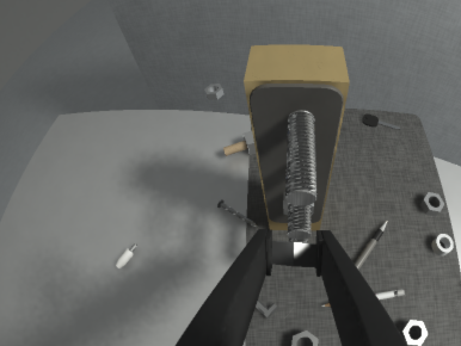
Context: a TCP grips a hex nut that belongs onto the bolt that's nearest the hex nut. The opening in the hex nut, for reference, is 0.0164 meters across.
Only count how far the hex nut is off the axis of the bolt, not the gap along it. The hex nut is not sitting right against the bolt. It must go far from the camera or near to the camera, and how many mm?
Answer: Far from the camera, by 11.2 mm.
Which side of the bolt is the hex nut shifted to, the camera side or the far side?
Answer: The camera side, 11.2 mm.
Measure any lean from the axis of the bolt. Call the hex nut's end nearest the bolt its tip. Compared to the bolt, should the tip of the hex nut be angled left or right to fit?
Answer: Left.
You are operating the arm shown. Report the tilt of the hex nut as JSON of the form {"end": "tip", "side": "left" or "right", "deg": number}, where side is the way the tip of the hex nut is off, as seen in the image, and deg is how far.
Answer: {"end": "tip", "side": "right", "deg": 4}
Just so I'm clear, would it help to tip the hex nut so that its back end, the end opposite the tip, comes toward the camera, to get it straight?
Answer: Yes
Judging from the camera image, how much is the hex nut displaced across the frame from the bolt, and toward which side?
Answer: 2.6 mm toward the left
